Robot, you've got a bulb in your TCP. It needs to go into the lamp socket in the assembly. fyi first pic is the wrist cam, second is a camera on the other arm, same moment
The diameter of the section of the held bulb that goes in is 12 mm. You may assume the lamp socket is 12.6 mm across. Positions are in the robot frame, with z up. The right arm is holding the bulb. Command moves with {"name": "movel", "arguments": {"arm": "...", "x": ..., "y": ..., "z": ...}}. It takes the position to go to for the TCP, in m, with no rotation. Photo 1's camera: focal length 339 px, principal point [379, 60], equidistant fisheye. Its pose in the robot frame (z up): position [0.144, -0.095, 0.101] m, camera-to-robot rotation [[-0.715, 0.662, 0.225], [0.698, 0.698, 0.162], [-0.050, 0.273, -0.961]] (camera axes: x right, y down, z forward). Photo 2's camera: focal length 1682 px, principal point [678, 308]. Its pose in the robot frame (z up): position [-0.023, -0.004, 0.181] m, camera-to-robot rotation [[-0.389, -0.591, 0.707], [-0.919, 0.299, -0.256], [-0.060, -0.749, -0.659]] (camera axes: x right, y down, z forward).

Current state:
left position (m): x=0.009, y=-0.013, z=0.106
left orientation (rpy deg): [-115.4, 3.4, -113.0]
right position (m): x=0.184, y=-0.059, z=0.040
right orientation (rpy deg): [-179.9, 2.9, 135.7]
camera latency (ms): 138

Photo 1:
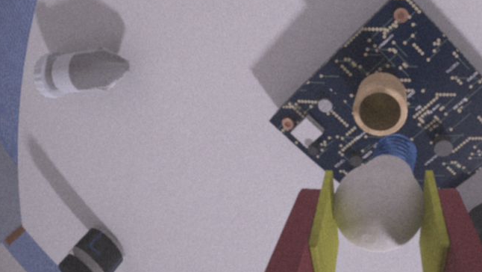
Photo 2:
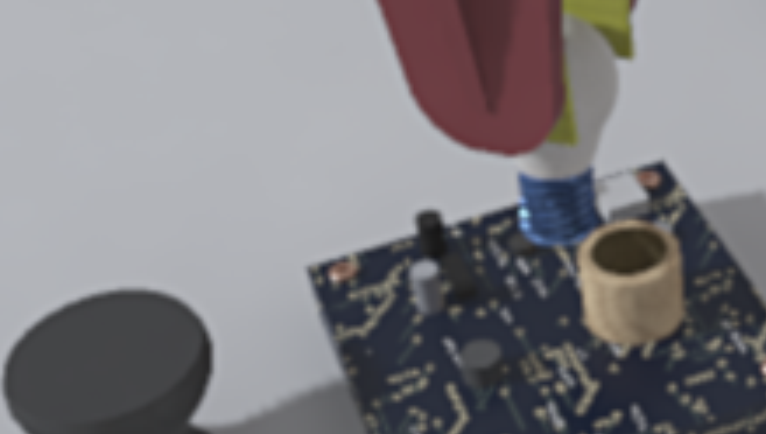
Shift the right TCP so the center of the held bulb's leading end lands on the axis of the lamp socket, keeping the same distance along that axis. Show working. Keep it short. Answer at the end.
Now at x=0.184, y=-0.059, z=0.040
Move by x=-0.003, y=-0.010, z=0.000
x: 0.184 - 0.003 = 0.181
y: -0.059 - 0.010 = -0.069
z: 0.040 + 0.000 = 0.040
Final answer: {"name": "movel", "arguments": {"arm": "right", "x": 0.181, "y": -0.069, "z": 0.040}}
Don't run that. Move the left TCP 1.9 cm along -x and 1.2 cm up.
{"name": "movel", "arguments": {"arm": "left", "x": -0.010, "y": -0.013, "z": 0.118}}
